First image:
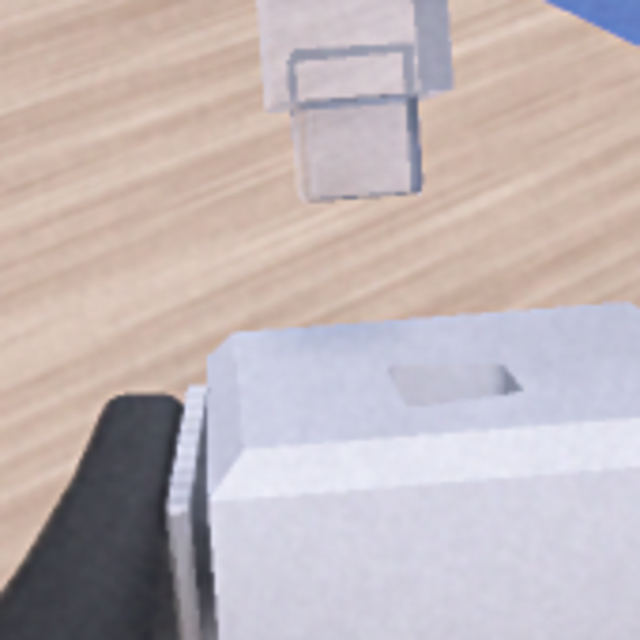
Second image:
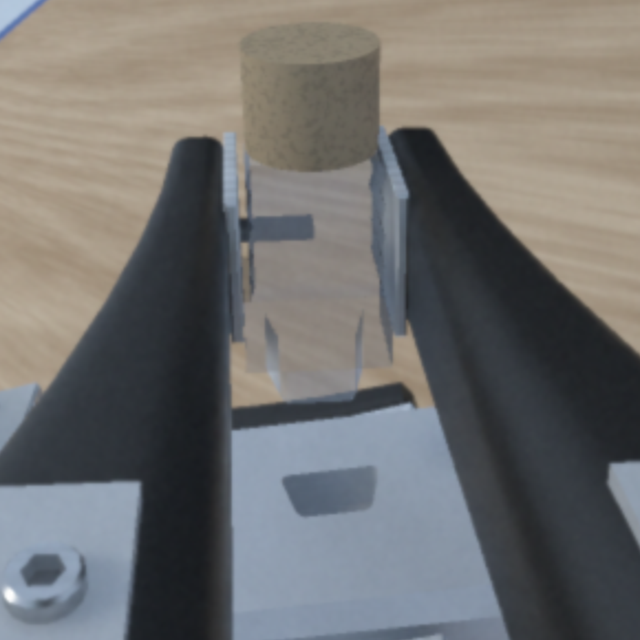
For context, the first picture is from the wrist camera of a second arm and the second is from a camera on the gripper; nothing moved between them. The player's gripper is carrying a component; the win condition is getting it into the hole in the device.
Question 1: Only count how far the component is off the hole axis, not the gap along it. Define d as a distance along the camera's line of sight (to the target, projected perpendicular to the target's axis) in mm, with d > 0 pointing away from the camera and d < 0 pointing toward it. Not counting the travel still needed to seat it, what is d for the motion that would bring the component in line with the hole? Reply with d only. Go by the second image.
-5.1
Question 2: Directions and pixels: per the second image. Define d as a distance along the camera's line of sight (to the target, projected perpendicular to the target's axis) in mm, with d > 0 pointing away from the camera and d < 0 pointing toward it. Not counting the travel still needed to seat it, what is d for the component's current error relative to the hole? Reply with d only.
5.1
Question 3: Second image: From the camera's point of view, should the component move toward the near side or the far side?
Toward the near side.
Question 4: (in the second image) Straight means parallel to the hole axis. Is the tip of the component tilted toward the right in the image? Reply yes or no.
no
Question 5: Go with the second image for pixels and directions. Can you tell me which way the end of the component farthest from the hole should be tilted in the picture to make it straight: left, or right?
Left
